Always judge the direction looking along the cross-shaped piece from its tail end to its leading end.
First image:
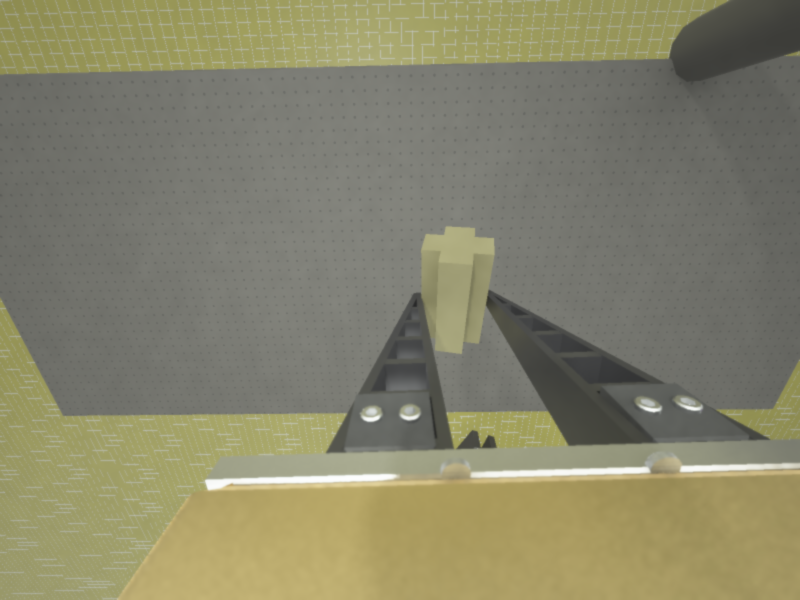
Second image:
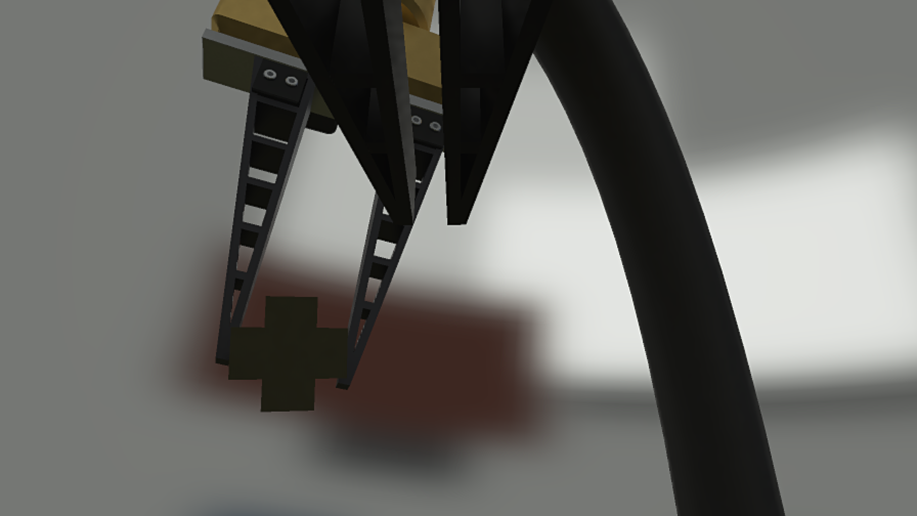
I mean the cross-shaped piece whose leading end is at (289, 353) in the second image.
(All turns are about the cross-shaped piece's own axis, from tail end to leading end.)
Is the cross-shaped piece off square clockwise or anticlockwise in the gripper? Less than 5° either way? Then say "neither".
Clockwise
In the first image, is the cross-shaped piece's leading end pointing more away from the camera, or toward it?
Away
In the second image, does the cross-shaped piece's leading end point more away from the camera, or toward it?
Toward
